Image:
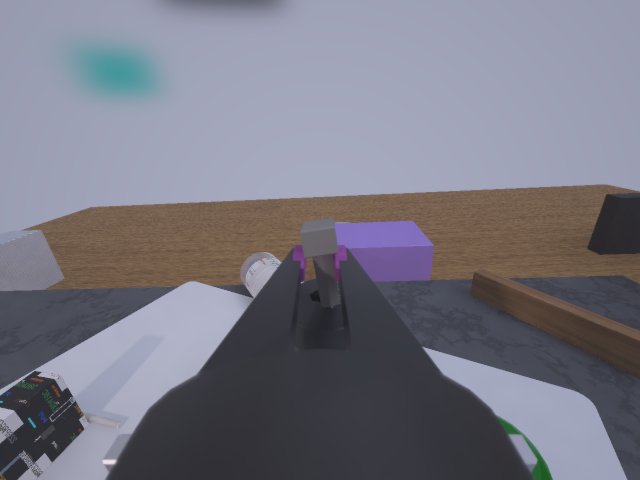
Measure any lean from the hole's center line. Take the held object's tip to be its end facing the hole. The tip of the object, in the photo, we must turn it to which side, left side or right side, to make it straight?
left
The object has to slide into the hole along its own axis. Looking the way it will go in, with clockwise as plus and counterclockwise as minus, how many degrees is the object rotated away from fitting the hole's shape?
+14°
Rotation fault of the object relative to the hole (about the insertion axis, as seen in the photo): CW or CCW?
CW
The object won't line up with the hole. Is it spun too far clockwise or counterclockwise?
It's spun 14° too far clockwise.
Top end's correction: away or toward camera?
toward
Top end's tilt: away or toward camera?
away
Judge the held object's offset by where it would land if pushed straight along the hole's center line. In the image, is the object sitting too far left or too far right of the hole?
Right
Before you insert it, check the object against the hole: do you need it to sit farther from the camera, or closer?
Farther
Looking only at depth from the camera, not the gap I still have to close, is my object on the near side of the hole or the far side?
It's on the near side.
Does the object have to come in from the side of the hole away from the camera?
No
